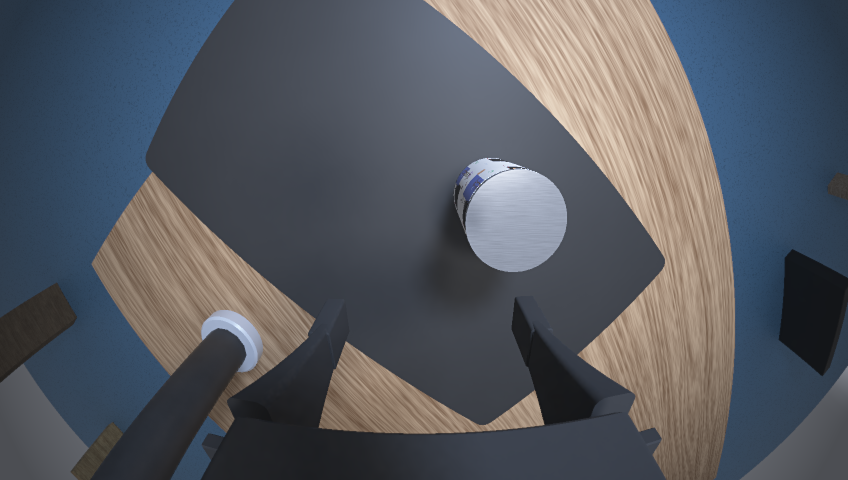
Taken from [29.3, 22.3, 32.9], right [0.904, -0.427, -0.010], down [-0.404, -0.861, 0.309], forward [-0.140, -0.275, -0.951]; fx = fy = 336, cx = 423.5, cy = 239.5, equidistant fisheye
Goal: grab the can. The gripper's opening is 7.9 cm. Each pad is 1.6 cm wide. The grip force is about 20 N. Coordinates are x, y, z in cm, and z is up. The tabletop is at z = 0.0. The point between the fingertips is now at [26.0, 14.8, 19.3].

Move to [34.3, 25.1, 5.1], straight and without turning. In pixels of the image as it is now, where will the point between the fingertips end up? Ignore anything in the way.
[468, 79]

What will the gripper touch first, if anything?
Nothing

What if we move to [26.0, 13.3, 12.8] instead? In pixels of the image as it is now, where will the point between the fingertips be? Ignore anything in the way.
[439, 284]

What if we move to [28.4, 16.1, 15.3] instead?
[460, 245]

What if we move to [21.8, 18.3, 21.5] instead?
[301, 312]

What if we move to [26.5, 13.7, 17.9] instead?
[447, 314]

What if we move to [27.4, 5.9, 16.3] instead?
[505, 386]

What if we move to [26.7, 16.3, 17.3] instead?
[431, 268]

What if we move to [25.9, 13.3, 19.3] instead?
[441, 341]

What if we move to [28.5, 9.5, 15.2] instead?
[500, 332]
